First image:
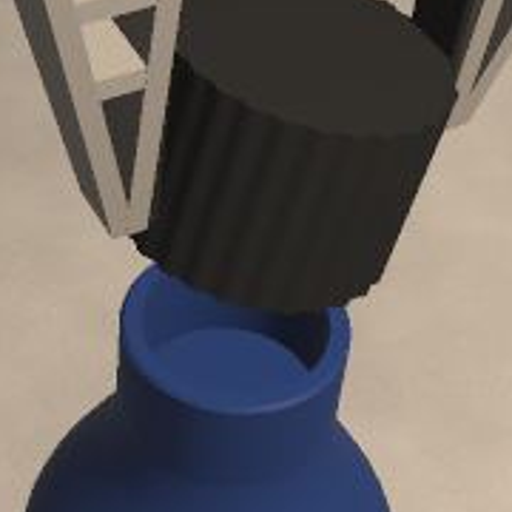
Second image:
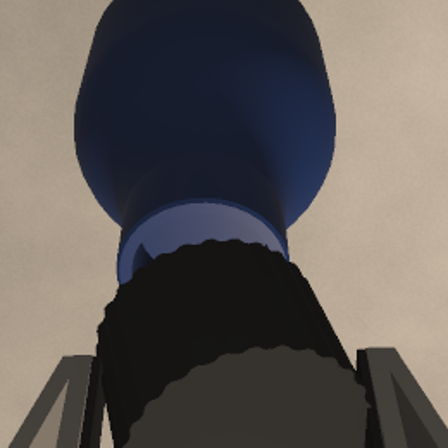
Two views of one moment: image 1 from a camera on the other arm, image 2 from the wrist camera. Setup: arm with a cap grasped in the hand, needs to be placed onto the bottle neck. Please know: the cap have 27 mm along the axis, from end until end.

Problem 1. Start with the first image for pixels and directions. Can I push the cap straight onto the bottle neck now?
No. Swing the cap's tail end 10° left and 8° towards the camera, pivoting on its leading end. Shift the cap 2 mm towards the camera. Then slide it straight on.
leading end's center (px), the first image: (249, 218)
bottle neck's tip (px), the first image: (235, 321)
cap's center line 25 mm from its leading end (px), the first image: (306, 56)
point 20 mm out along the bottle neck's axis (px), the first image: (248, 215)
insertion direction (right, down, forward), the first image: [-0.05, 0.67, 0.74]
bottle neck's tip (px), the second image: (203, 273)
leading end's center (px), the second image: (208, 332)
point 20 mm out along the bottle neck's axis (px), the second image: (202, 346)
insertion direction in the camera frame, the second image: [-0.04, -0.50, 0.87]
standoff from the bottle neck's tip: 18 mm
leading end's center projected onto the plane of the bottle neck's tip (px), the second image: (208, 267)
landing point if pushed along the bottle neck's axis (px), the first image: (238, 313)
